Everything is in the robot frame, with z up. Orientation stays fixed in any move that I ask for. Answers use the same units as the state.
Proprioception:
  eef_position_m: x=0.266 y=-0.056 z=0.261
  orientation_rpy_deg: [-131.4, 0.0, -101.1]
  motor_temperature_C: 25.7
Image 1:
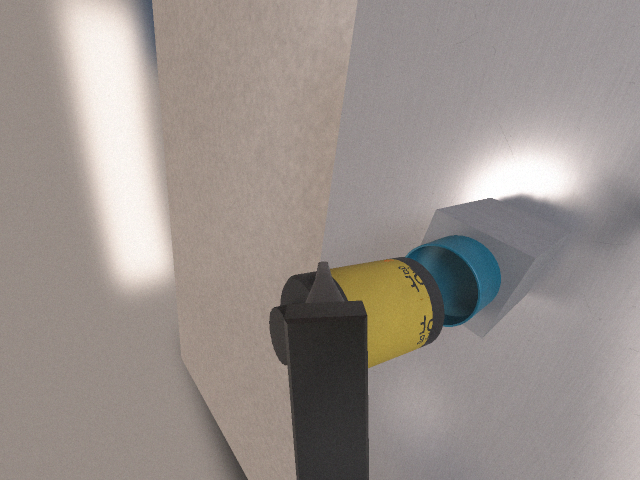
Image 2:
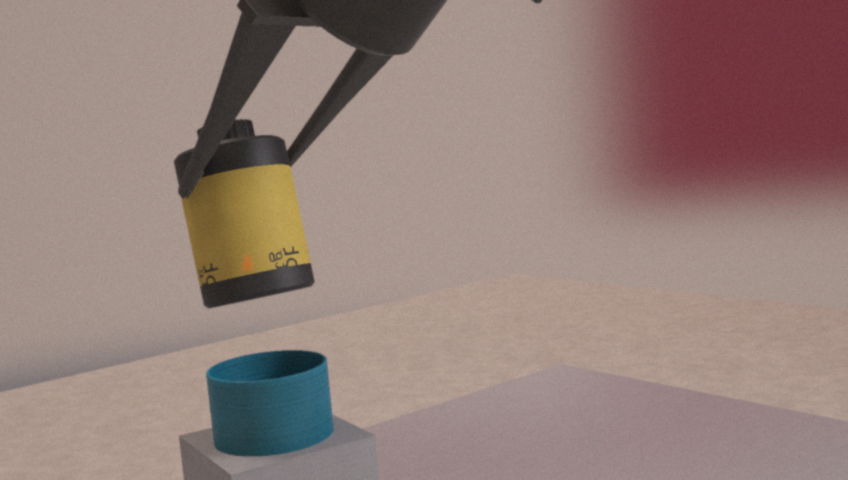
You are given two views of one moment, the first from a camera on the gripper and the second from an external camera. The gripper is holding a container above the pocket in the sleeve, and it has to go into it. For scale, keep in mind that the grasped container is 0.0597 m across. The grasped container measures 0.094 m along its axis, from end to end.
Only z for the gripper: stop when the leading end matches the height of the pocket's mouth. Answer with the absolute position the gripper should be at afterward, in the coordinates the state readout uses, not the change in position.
x=0.266 y=-0.056 z=0.224
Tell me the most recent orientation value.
[-131.4, 0.0, -101.1]
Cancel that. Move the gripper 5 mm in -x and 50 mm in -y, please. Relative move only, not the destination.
x=-0.005 y=-0.050 z=0.000
